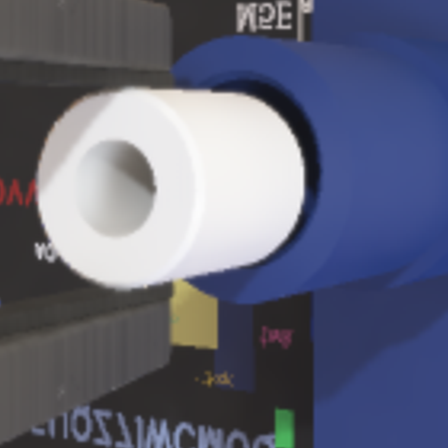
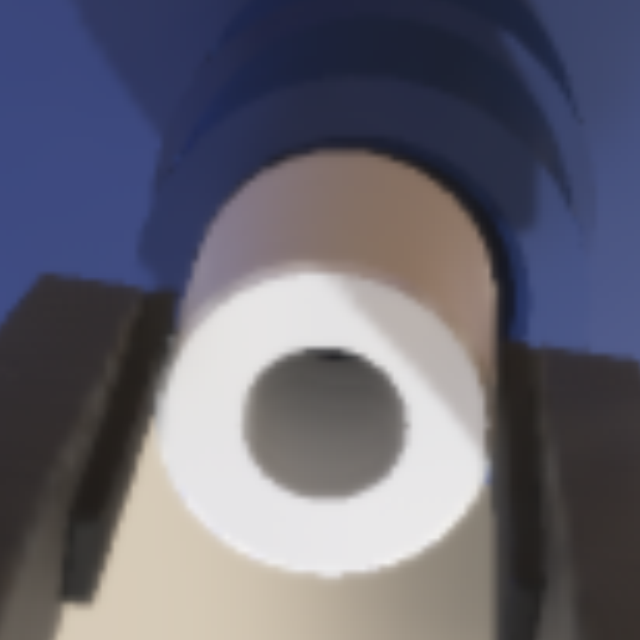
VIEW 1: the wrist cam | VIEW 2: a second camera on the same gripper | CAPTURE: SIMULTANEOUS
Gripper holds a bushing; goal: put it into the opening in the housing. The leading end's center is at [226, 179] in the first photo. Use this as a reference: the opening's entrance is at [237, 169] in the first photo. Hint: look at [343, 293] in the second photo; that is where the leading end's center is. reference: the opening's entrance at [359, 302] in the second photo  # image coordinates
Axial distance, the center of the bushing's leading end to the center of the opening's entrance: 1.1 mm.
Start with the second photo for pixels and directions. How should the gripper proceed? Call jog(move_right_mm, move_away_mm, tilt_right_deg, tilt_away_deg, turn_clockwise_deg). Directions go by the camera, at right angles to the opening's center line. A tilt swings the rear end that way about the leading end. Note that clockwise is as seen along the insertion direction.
jog(1.1, 0.7, -1, -6, 0)
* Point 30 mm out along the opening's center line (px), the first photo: [34, 182]
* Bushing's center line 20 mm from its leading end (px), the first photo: [116, 188]
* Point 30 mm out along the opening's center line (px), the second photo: [336, 456]
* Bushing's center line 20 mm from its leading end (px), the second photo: [324, 422]
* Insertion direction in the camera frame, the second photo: [0.07, -0.22, 0.97]
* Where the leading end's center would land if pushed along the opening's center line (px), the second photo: [344, 289]
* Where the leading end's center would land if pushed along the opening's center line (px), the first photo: [232, 179]
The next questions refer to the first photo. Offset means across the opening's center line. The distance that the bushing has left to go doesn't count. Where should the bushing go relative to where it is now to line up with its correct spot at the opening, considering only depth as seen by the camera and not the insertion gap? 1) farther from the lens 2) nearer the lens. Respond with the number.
2
